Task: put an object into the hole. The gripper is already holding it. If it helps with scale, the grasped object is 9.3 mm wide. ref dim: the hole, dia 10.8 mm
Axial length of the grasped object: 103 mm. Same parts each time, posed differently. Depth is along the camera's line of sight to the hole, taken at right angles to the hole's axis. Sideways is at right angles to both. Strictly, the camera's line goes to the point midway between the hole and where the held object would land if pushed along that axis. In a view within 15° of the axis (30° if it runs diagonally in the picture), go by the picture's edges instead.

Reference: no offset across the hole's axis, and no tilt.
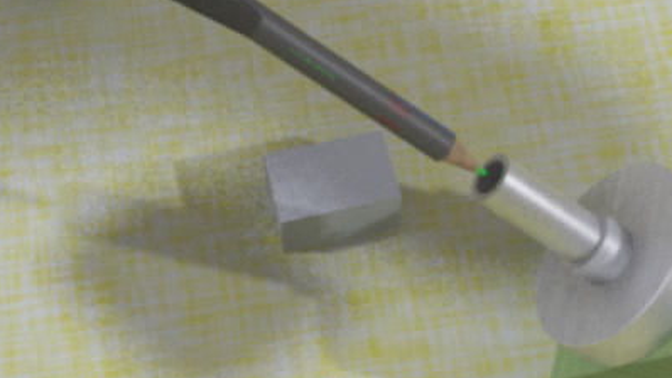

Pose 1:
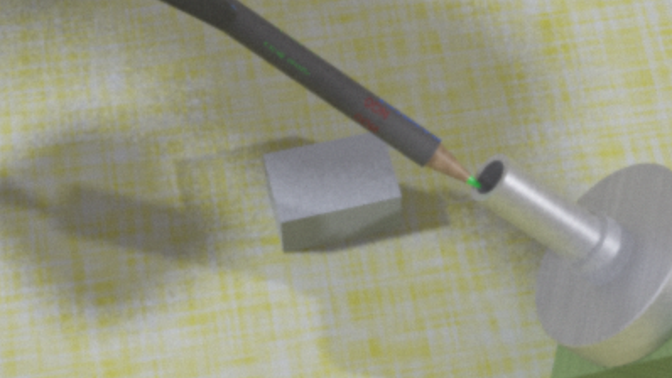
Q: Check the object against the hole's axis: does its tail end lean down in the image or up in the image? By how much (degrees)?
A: 1° up
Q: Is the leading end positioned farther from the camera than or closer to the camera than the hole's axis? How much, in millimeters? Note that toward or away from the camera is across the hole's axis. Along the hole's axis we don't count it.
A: 1.0 mm farther

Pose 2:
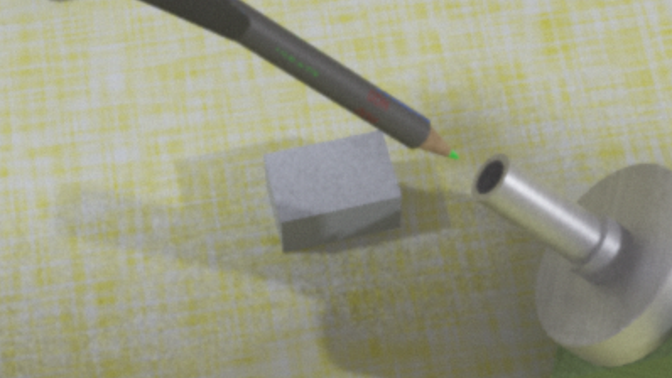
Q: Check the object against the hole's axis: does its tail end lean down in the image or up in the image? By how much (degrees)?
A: 1° down
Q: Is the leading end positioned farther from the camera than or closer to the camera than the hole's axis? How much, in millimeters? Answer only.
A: 4.2 mm closer

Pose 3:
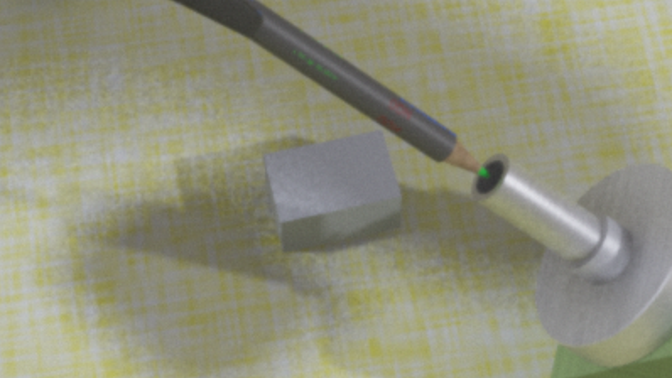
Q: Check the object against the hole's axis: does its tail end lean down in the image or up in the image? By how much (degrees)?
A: 0°
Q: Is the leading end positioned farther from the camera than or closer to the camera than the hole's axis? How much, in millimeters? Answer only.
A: 0.0 mm

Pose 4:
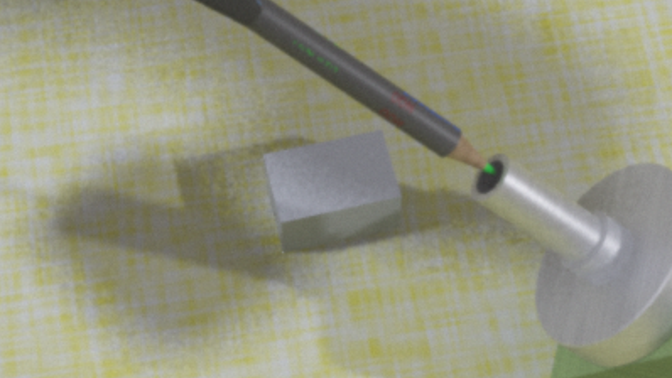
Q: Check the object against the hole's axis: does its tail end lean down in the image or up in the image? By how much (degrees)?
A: 0°
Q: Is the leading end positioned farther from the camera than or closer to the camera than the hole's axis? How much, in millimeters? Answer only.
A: 1.2 mm closer

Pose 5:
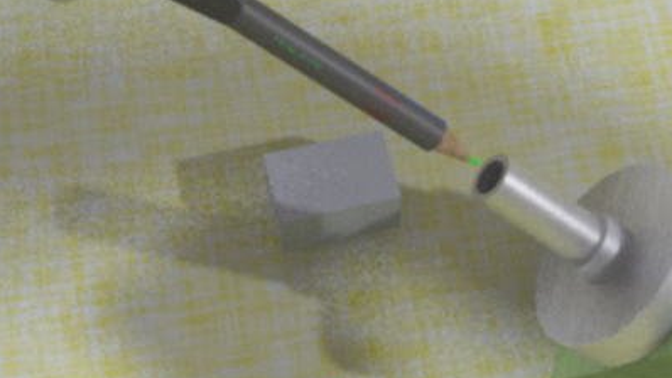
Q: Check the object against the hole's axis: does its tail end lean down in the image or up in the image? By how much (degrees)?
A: 1° down
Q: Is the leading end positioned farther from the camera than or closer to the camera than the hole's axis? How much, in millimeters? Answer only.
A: 17.3 mm closer

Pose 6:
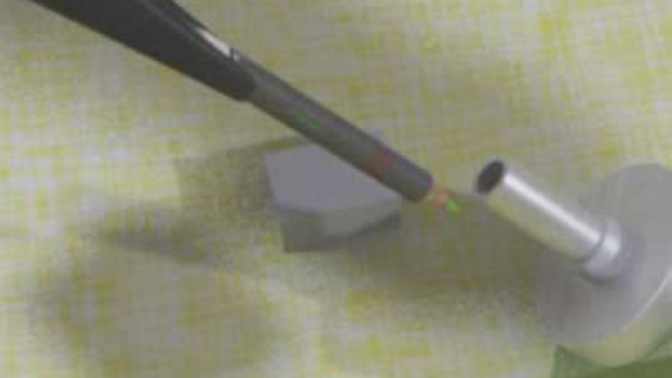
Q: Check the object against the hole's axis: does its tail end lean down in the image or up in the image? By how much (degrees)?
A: 1° down
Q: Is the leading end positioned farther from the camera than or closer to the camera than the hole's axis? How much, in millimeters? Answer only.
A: 1.3 mm farther

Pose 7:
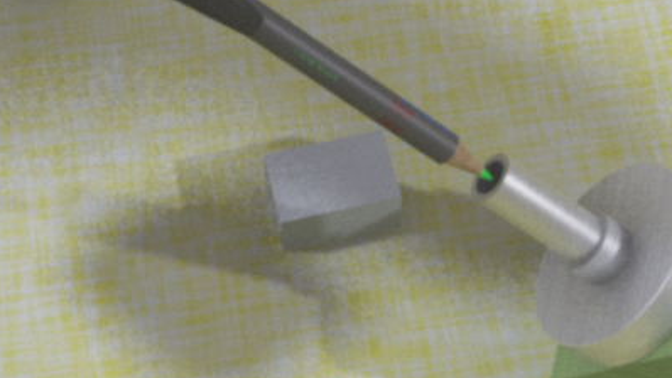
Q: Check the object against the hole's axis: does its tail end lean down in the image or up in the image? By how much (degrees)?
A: 0°
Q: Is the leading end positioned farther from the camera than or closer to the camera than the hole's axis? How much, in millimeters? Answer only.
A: 4.3 mm closer
